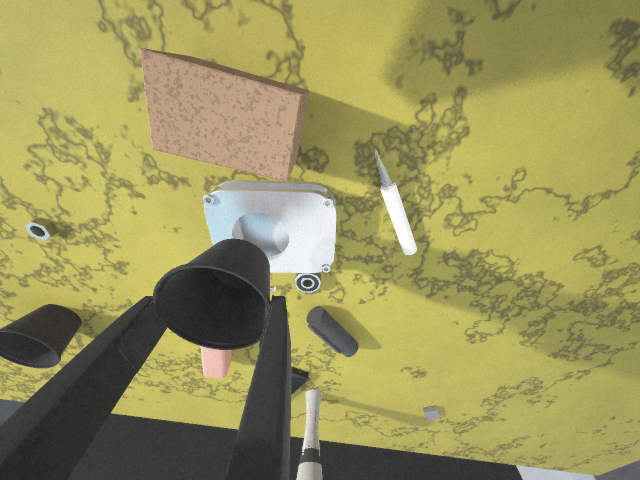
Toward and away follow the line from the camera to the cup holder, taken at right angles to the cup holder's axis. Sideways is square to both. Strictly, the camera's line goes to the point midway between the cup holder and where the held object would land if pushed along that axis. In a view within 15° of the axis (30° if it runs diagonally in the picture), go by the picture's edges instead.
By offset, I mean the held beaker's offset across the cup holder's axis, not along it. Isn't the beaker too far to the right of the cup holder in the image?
No
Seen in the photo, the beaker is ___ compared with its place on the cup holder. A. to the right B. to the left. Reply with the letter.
B
